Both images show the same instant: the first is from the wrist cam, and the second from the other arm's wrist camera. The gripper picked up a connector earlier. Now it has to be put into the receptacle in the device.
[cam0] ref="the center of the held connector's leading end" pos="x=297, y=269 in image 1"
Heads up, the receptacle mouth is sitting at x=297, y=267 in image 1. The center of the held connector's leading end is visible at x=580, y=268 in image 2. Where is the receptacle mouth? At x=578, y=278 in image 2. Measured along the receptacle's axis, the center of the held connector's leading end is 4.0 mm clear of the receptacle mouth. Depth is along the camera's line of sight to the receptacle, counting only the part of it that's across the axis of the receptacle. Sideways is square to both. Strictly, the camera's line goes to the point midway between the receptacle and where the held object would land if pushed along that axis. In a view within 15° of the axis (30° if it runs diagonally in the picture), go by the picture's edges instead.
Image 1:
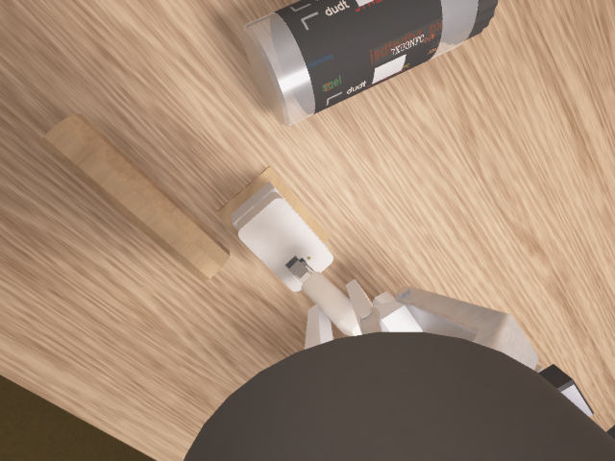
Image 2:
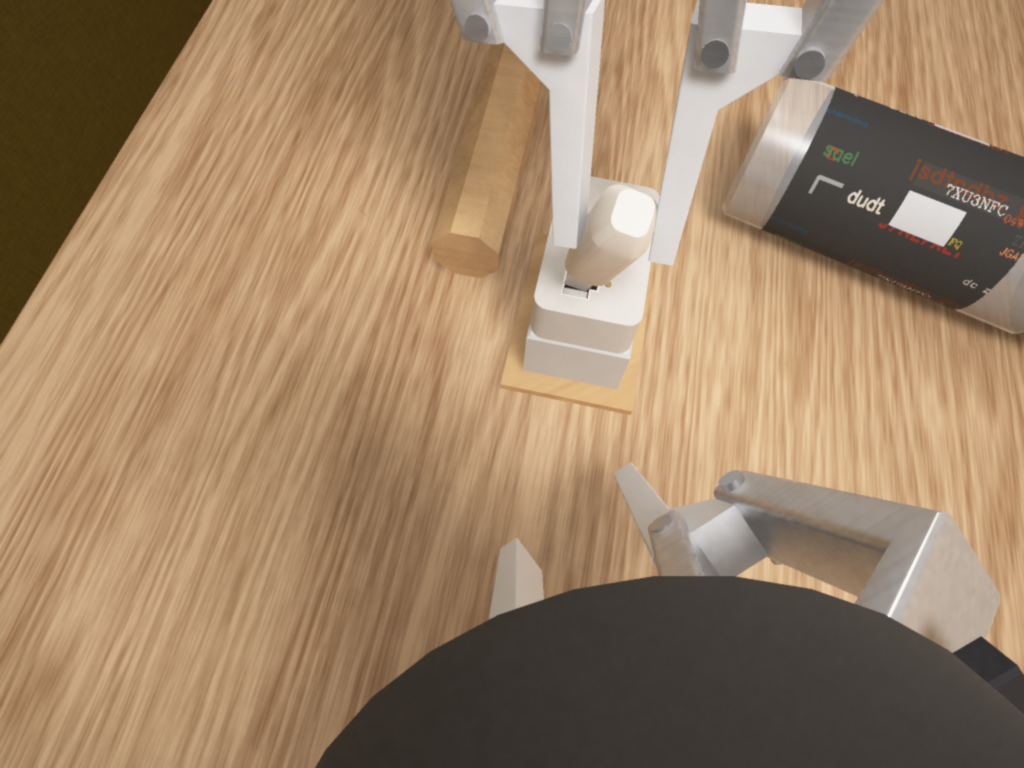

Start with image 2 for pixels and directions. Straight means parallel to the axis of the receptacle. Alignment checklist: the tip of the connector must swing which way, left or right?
right
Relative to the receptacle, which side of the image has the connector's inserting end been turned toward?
Left
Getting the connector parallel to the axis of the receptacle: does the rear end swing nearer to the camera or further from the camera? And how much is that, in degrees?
further, 21°
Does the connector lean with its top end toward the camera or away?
toward
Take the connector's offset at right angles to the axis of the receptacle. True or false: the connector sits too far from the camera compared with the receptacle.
True
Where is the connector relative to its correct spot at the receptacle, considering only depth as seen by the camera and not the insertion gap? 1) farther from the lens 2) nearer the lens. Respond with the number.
1
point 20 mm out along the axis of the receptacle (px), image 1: x=305, y=283
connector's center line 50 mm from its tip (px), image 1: x=356, y=325
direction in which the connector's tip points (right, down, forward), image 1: [-0.56, -0.43, 0.71]
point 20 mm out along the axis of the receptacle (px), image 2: x=588, y=235
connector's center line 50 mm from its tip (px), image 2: x=629, y=216
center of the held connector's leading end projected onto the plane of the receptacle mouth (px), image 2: x=579, y=276
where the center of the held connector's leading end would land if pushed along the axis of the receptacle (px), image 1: x=296, y=267
